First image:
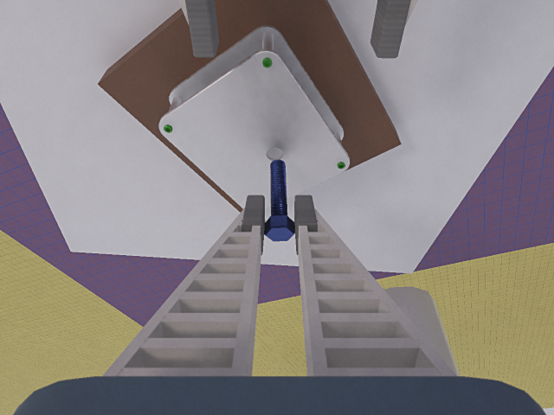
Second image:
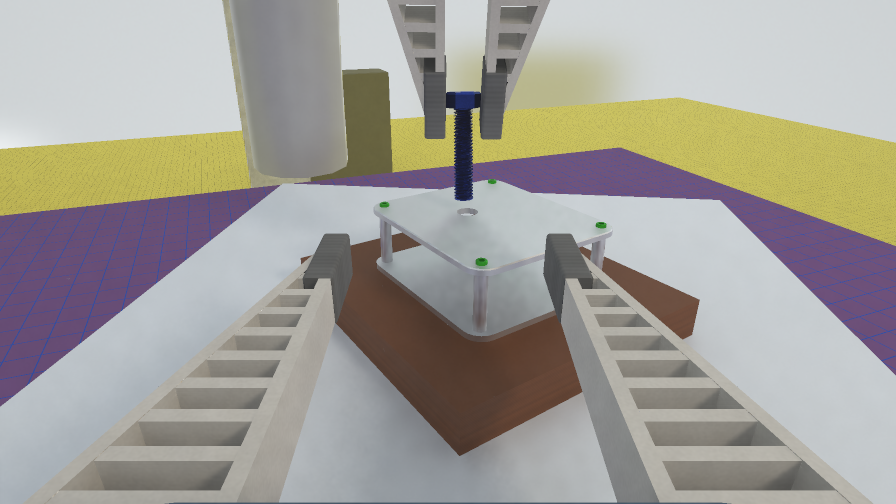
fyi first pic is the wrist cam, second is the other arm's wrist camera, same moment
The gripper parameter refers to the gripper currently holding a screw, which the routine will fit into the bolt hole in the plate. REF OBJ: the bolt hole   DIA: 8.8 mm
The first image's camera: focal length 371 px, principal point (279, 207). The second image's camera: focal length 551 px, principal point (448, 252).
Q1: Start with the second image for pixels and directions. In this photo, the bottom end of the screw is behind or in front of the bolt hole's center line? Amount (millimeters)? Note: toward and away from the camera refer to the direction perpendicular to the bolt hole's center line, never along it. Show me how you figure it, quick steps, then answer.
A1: The second image: tip at (463, 198), bolt hole at (467, 211)
The first image: tip at (277, 164), bolt hole at (274, 154)
Let g be the gap along the axis, d the offset away from the second image's camera, and s the offset to the right in the second image
s ≈ -1.7 mm
In the second image it looks 5.3 mm out along the axis: 0.94 g + 0.35 d = 5.3
In the first image it looks 5.1 mm out along the axis: 0.62 g + 0.78 d - 0.03 s = 5.1
Solving: g = 4.6 mm, d = 2.8 mm
Answer: 2.8 mm behind
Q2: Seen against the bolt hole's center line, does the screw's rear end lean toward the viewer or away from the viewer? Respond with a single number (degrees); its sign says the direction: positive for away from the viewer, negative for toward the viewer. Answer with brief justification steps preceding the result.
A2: If it were straight, the screw would be seen about 71° from end-on
It's seen about 77° from end-on
Its rear end leans 77 - 71 = 6° away from the viewer, so its tip points toward the viewer
Answer: +6
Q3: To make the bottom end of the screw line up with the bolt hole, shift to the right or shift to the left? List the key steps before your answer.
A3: Tip at (463, 198), bolt hole at (467, 211)
Gap along the axis ≈ 4.6 mm
Pushed straight in, it lands at (463, 209)
Its miss has a component of 4.0 px to the left
Scale that way ≈ 2.41 px/mm
Offset = 4.0 / 2.41 = 1.7 mm
Answer: right
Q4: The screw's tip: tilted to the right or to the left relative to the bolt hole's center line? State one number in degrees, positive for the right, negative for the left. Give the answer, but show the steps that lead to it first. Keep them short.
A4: Tip at (463, 198)
30 mm back along its center line: (463, 124)
If it were straight, that would be at (464, 126)
The difference has a component of 1.4 px to the left
At about 2.54 px/mm, that's 1.4 / 2.54 = 0.6 mm
Its rear end leans asin(0.6 / 30) = 1° that way, so its tip points to the right
Answer: +1
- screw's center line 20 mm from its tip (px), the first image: (278, 195)
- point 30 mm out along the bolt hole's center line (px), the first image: (274, 195)
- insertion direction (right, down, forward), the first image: [-0.01, -0.73, 0.69]
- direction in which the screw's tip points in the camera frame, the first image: [-0.02, -0.80, 0.60]
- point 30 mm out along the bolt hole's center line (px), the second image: (468, 139)
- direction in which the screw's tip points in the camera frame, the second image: [0.01, 0.95, 0.31]
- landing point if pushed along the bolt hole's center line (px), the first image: (277, 158)
